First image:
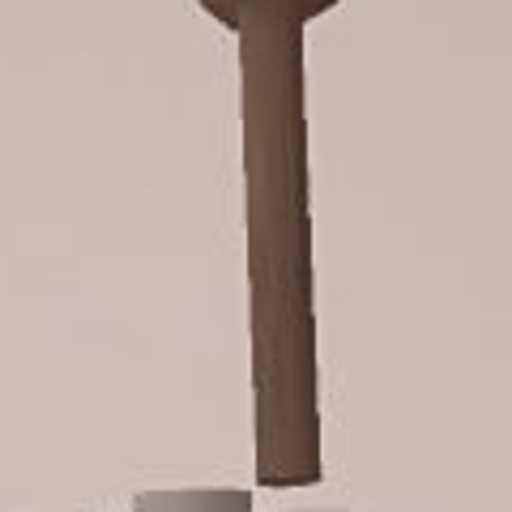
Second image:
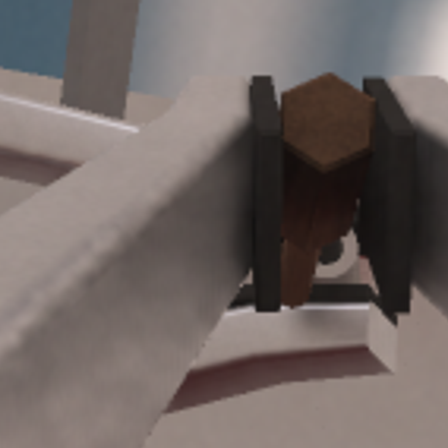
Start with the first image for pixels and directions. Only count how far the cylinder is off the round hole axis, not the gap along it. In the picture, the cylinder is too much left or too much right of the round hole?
Too much right
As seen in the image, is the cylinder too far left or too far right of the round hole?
Too far right
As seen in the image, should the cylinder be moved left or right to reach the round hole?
Left
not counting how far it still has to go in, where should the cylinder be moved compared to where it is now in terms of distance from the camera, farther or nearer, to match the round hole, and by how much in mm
farther, 3.5 mm
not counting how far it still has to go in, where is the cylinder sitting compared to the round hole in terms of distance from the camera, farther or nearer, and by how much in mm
nearer, 3.5 mm
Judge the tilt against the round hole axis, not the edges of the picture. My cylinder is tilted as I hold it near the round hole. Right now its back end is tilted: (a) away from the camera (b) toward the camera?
a
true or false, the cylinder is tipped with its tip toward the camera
true
